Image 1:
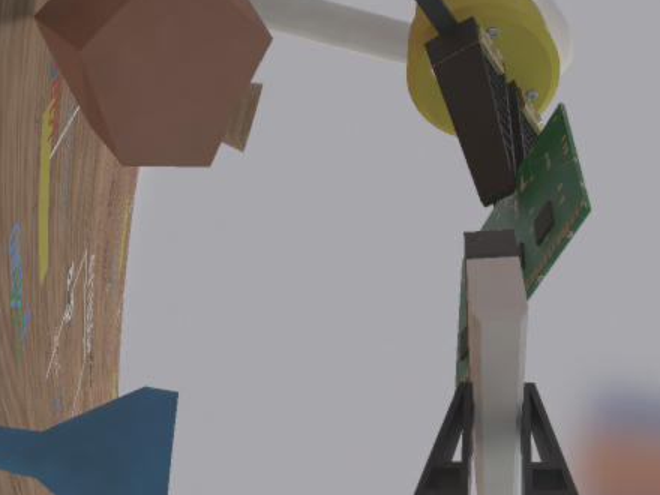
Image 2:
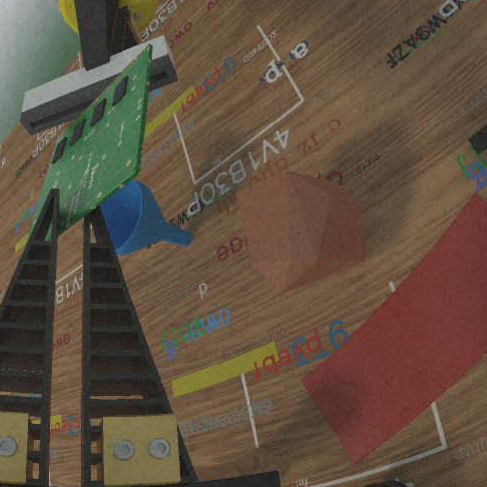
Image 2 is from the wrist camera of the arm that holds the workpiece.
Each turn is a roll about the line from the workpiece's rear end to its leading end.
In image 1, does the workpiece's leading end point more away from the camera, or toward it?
Toward
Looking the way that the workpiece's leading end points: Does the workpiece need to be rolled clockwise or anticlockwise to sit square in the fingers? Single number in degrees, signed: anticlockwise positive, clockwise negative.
32
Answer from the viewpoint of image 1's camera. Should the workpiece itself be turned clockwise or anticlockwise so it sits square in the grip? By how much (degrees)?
32° clockwise
